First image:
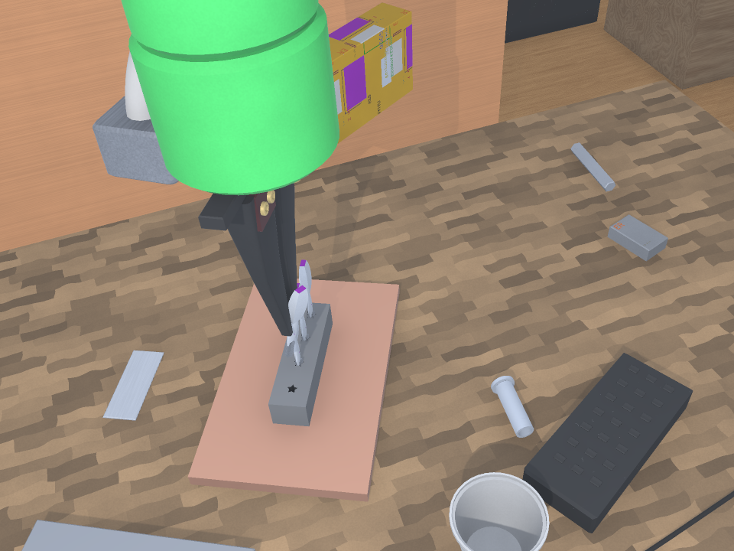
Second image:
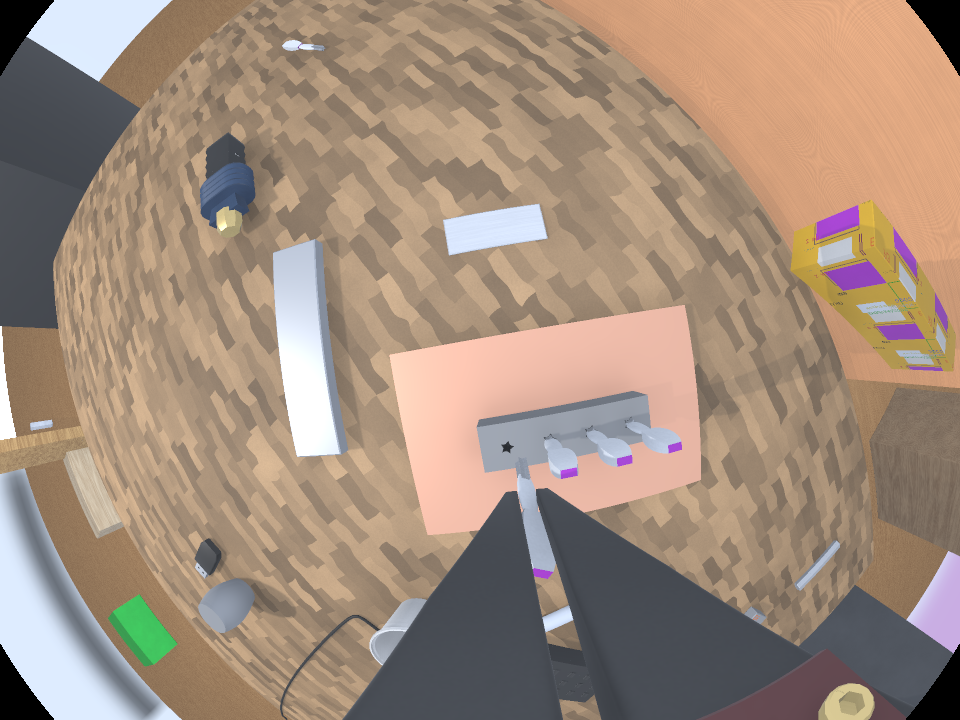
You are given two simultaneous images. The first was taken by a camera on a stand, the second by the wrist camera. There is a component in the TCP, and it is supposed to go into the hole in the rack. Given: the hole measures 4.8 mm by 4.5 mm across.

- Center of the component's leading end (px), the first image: (288, 355)
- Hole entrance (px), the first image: (292, 388)
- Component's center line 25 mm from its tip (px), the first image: (294, 323)
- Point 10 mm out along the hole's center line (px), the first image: (289, 377)
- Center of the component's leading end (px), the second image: (521, 461)
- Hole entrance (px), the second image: (507, 447)
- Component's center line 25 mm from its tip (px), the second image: (529, 506)
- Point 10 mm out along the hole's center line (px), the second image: (507, 454)
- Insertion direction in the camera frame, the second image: [0.05, -0.02, 1.00]
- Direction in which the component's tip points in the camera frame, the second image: [0.01, -0.26, 0.97]
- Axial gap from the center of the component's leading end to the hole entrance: 22 mm
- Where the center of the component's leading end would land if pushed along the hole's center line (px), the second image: (518, 445)
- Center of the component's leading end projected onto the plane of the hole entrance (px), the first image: (293, 381)
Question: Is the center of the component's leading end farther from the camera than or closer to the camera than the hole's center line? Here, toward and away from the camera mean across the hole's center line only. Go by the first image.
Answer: Farther
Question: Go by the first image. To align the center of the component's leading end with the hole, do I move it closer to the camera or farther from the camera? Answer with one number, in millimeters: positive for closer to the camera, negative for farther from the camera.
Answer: 4
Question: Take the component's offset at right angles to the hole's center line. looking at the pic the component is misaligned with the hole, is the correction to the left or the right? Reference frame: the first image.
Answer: to the left
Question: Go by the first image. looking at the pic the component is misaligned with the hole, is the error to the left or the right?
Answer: to the right
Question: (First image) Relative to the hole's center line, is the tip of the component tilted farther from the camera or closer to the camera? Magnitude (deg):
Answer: 5° farther
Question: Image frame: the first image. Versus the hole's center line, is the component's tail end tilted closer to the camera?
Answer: Yes
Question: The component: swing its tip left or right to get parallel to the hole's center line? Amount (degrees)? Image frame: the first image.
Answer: 13° right
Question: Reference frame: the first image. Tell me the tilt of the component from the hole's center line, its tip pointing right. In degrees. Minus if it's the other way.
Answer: -13
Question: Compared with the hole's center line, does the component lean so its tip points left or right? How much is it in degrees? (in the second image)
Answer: 0°
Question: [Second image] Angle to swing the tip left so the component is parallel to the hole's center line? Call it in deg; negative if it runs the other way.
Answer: 0
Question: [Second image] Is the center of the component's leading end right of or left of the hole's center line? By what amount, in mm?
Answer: 5 mm right
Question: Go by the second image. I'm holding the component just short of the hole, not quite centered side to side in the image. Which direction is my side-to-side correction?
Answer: Leftward.
